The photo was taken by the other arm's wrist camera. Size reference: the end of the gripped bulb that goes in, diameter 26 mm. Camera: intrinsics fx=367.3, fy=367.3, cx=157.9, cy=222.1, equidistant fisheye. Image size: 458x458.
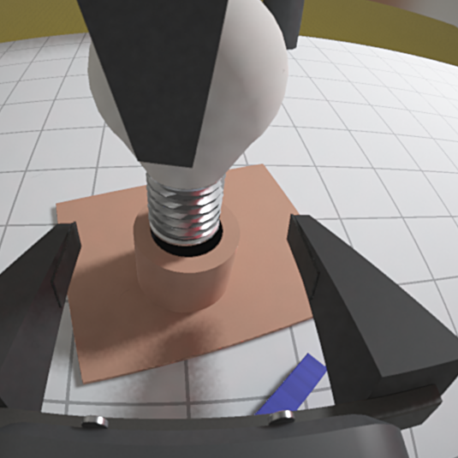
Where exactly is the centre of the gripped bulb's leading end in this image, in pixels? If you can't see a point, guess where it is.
[183, 220]

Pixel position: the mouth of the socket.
[186, 228]

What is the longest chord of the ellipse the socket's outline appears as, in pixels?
73

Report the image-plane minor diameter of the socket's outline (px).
55

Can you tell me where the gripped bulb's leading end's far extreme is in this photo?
[185, 198]

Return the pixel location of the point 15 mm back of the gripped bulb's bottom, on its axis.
[185, 188]

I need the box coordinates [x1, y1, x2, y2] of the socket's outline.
[150, 202, 223, 257]

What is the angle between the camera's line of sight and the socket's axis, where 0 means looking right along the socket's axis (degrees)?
42

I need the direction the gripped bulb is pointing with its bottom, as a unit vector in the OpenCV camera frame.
[0.02, 0.70, 0.72]

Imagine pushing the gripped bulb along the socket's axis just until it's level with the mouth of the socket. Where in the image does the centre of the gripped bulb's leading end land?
[183, 227]

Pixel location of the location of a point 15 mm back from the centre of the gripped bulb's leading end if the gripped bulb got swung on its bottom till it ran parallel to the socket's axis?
[185, 189]

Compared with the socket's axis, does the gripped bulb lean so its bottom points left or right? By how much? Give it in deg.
1° right

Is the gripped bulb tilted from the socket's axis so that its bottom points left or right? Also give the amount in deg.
1° right

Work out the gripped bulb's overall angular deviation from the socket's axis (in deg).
2
